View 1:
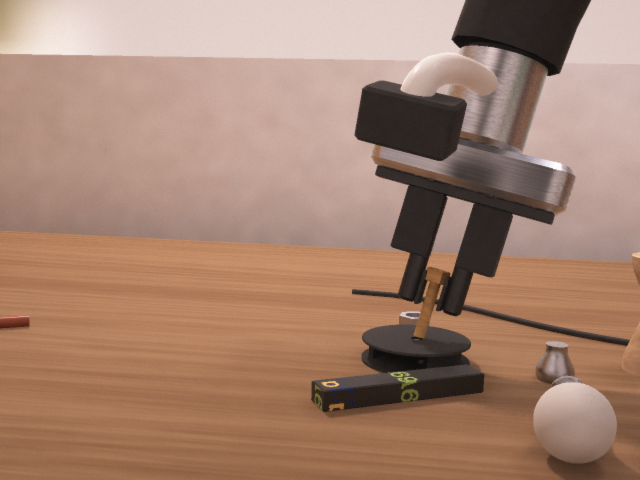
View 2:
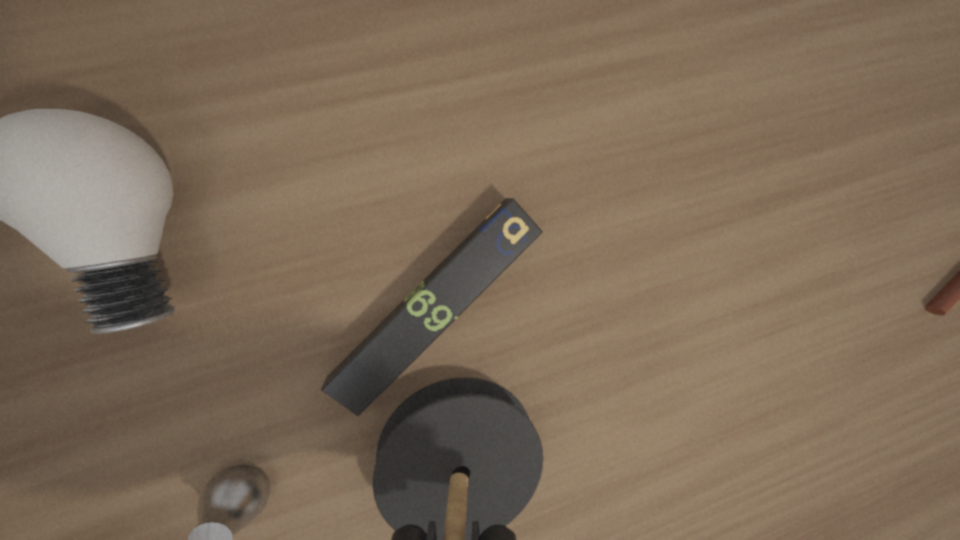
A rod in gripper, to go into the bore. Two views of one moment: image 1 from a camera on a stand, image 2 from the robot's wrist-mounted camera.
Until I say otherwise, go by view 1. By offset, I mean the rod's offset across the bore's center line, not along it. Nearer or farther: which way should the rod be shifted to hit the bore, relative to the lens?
Nearer
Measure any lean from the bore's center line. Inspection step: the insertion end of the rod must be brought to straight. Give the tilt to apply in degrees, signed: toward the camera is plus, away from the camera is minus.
-7°
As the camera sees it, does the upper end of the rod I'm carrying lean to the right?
Yes
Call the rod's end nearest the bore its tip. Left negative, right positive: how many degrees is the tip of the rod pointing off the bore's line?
-14°
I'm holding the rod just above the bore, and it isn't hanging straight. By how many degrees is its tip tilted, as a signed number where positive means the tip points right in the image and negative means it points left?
-14°
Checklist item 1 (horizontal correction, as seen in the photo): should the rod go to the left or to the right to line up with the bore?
Left
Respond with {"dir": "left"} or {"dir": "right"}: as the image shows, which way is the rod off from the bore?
{"dir": "right"}
